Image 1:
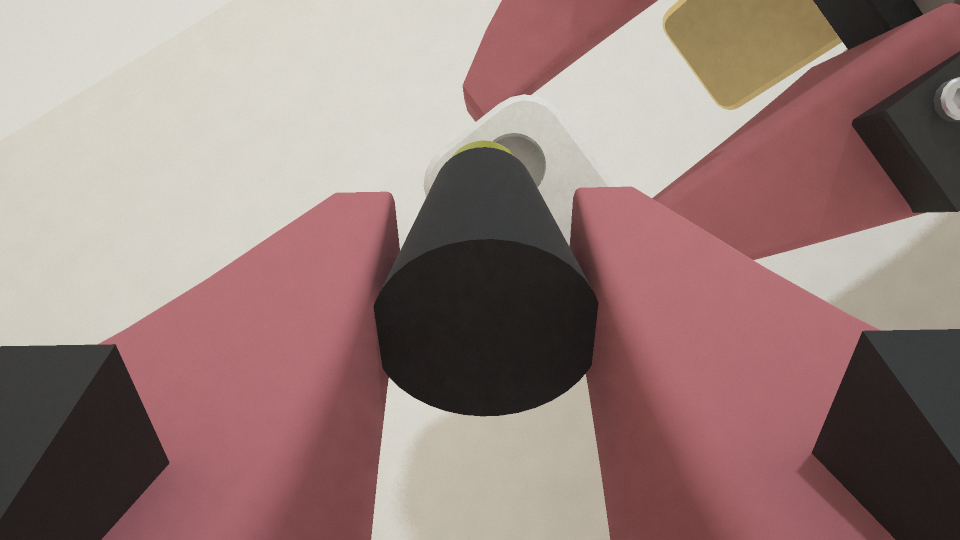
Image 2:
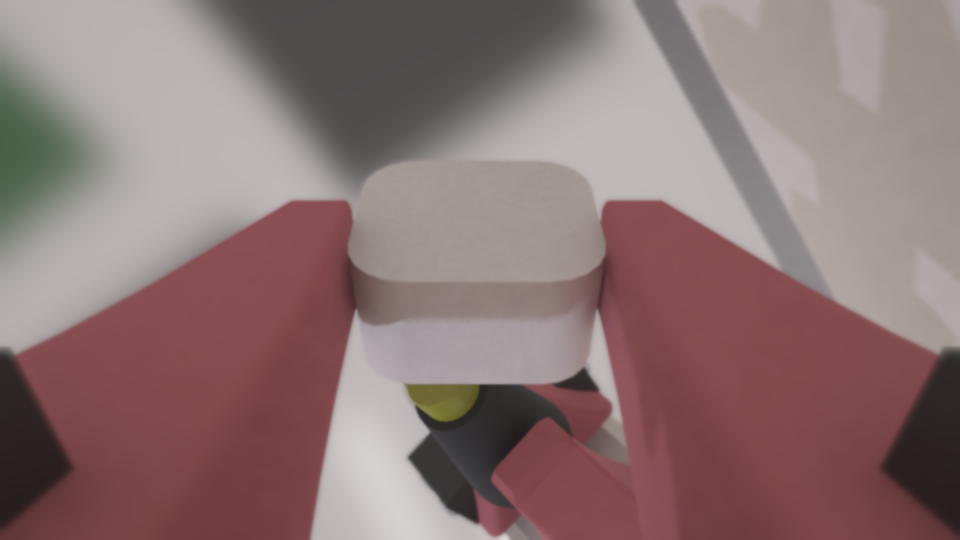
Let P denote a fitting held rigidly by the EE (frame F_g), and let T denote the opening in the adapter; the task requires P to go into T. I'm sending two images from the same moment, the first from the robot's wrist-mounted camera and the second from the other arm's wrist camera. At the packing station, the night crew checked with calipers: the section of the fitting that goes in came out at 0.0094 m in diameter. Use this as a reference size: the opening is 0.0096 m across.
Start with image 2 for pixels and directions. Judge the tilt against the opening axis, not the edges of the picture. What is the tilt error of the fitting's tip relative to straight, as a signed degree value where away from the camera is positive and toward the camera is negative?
-14°
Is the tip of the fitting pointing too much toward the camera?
Yes
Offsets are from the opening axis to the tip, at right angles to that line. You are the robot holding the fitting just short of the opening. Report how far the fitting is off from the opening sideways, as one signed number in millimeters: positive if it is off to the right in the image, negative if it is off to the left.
-0.8 mm
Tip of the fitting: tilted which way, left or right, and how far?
26° to the left
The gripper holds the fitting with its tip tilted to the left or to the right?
The tip is tilted to the left.
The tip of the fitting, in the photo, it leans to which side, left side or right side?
left
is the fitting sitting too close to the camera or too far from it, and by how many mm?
too far from the camera, 4.0 mm
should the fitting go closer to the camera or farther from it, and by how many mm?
closer to the camera, 4.0 mm
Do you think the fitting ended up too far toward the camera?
No
